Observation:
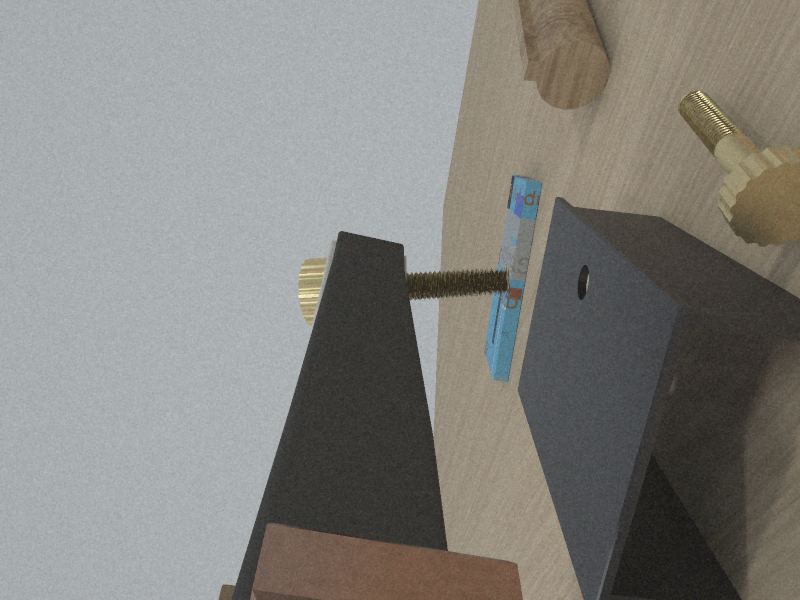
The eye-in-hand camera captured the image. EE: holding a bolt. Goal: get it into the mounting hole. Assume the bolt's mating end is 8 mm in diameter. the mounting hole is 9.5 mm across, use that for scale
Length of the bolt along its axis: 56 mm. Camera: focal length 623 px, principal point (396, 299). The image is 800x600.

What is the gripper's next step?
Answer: Swing the bolt's tail end 10 degrees toward the top of the picture and 11 degrees to the near side, pivoting on its tip. Shift the bolt 1.8 mm toward the top of the picture and 1.7 mm to the near side. Then push it straight in.
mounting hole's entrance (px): (583, 282)
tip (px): (509, 280)
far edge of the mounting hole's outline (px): (577, 282)
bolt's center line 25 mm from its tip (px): (417, 286)
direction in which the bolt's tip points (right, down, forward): [0.98, -0.05, -0.19]
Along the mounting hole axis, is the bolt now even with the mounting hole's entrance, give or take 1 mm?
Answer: no
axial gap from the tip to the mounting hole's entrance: 19.1 mm
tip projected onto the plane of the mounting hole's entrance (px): (580, 288)
